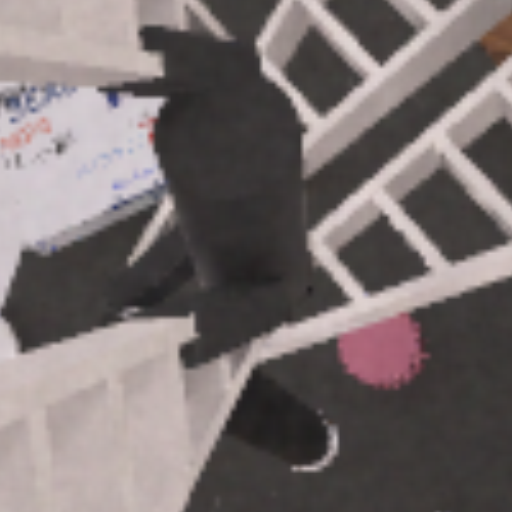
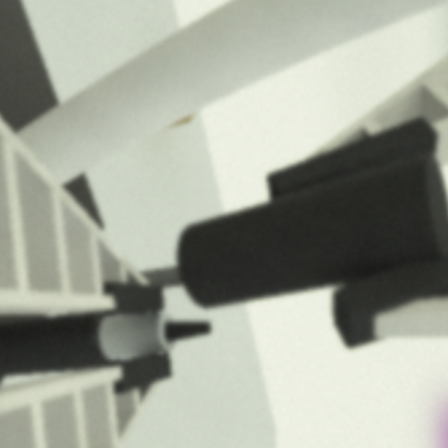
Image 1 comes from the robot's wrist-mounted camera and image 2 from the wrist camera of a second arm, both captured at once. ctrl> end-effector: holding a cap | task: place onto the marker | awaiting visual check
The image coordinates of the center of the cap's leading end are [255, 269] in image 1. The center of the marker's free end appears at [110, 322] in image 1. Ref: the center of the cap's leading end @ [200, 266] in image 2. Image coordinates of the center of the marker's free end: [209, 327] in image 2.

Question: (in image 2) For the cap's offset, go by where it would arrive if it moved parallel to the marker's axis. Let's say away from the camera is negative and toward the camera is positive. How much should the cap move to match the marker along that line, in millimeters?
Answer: -20 mm
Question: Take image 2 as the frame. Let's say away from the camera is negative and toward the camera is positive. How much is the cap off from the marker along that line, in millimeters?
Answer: +20 mm
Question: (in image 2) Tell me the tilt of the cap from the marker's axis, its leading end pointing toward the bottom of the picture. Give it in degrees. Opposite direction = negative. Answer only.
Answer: 3
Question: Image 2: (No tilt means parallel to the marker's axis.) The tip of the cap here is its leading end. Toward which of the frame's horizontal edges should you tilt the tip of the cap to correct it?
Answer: Toward the top edge
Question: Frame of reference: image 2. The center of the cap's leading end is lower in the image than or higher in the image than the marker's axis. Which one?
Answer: Higher
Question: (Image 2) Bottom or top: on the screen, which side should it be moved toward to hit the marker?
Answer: bottom
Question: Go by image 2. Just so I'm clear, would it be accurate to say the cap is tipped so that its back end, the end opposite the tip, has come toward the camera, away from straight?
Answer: Yes
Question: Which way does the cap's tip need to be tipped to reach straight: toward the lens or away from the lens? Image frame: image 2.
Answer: Toward the lens, by 11°.
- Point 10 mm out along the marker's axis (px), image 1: [80, 304]
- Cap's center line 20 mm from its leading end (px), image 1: [241, 203]
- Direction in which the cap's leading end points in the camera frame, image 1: [0.07, 0.42, 0.91]
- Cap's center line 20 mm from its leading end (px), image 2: [316, 239]
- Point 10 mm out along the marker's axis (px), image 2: [257, 322]
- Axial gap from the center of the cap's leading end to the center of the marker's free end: 7 mm
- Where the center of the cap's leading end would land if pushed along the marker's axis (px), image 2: [162, 272]
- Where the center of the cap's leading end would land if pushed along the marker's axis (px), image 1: [268, 283]
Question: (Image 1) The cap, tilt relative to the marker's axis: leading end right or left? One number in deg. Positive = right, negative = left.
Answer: -11
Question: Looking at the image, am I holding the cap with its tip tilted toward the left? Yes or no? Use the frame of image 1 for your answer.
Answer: Yes
